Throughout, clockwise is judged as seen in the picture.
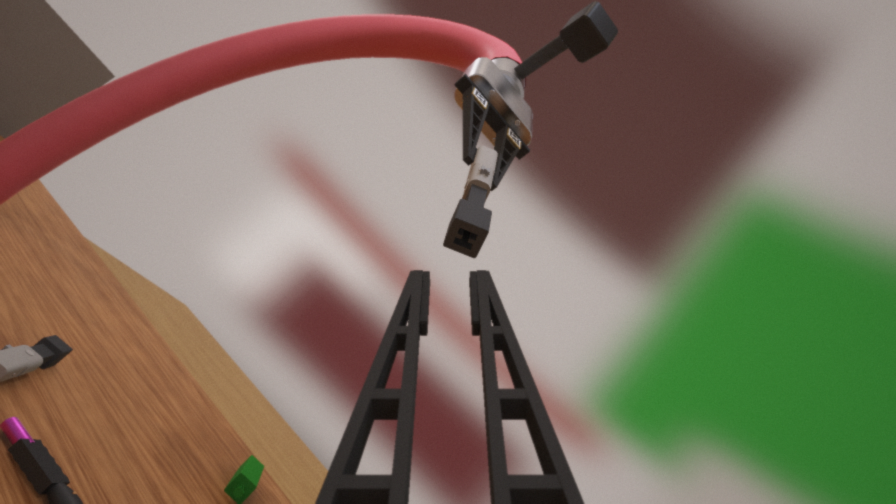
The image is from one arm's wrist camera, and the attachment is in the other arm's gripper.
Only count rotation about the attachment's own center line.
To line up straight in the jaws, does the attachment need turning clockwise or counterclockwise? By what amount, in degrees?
26° clockwise
